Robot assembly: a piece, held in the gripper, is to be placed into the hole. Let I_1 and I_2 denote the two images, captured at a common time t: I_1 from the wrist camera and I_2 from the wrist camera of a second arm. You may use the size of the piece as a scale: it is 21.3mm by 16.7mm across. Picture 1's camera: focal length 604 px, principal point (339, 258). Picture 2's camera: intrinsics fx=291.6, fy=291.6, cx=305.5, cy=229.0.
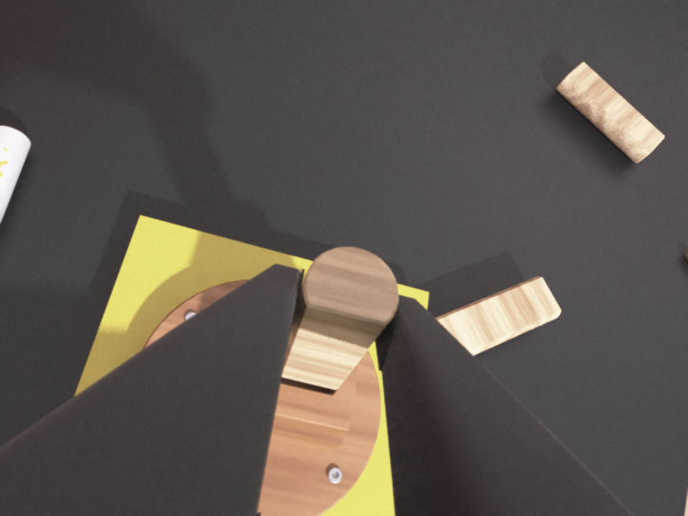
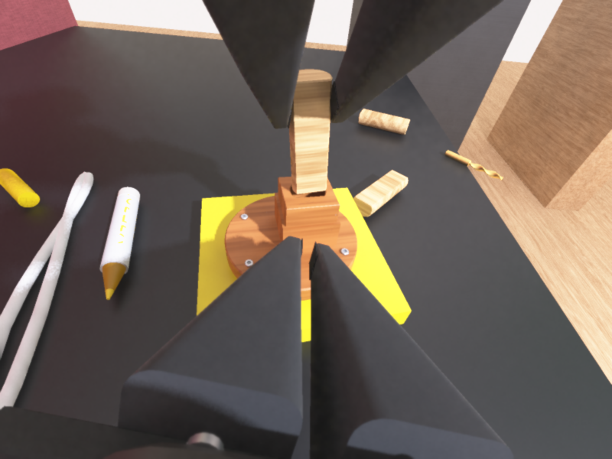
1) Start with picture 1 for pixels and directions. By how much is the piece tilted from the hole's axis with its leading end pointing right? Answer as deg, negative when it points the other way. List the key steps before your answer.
Leading end at (312, 364)
50 mm back along its center line: (341, 310)
If it were straight, that would be at (358, 314)
The difference has a component of 16.9 px left
At about 4.06 px/mm, that's 16.9 / 4.06 = 4.2 mm
Its top leans asin(4.2 / 50) = 5° that way, so its leading end points right
=> 5
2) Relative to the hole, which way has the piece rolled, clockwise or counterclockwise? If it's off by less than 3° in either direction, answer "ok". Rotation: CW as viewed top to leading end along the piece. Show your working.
Across its leading end, its midline runs from (281, 357) to (343, 372)
Matched to the hole, that would run from (281, 358) to (343, 371)
So it's rolled about 2° clockwise
=> ok
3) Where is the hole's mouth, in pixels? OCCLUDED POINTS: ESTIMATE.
(308, 367)
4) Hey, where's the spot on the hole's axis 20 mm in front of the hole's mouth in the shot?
(323, 351)
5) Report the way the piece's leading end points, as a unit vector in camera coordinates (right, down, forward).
[-0.17, 0.42, 0.89]
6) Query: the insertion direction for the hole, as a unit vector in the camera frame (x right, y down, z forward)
[-0.26, 0.40, 0.88]
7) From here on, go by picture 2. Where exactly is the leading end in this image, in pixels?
(309, 186)
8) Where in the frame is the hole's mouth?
(307, 190)
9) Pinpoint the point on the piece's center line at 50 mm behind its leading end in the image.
(309, 106)
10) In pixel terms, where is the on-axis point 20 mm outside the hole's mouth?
(310, 162)
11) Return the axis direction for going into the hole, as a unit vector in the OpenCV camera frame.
[-0.07, 0.71, 0.70]
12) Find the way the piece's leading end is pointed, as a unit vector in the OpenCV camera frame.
[0.01, 0.70, 0.72]
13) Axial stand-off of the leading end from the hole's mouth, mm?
2.0 mm
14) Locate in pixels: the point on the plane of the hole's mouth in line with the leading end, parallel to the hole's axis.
(309, 189)
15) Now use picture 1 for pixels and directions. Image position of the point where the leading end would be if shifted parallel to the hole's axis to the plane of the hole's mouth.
(311, 366)
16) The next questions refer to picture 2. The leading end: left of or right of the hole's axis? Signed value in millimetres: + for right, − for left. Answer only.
0.7
